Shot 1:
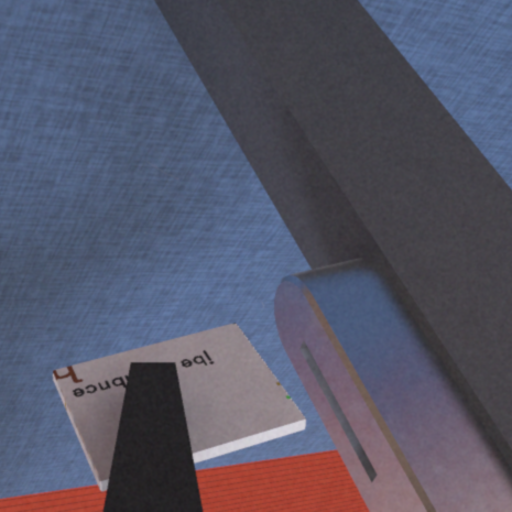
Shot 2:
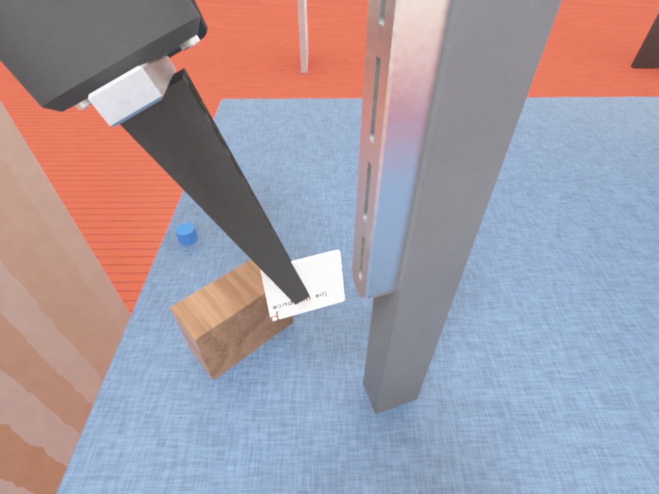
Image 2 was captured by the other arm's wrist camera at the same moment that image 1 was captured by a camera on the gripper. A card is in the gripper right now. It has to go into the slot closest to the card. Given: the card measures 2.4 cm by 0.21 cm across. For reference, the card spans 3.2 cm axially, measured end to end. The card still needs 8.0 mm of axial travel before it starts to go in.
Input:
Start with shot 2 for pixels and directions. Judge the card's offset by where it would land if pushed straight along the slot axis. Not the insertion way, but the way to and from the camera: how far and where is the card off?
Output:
7.1 mm too far from the camera
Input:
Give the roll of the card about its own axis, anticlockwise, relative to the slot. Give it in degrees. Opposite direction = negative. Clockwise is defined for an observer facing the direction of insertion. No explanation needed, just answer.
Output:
17
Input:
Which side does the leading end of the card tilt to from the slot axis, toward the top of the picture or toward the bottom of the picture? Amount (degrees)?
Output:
0°
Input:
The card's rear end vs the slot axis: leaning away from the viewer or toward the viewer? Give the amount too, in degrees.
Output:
Toward, 1°
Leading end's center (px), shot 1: [268, 372]
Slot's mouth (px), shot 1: [336, 408]
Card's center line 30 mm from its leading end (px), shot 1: [87, 423]
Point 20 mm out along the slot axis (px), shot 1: [219, 442]
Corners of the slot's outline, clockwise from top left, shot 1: [303, 339], [377, 474], [371, 482], [299, 349]
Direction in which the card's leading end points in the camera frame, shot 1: [0.93, -0.21, 0.29]
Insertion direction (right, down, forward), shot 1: [0.93, -0.20, 0.29]
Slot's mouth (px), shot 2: [361, 258]
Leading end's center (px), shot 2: [341, 275]
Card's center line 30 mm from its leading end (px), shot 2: [271, 294]
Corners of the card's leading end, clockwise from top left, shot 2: [338, 249], [340, 251], [344, 300], [343, 298]
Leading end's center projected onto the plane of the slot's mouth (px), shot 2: [359, 271]
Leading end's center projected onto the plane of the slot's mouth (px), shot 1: [313, 360]
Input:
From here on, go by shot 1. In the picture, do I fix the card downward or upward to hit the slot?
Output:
Fix it downward in the picture.
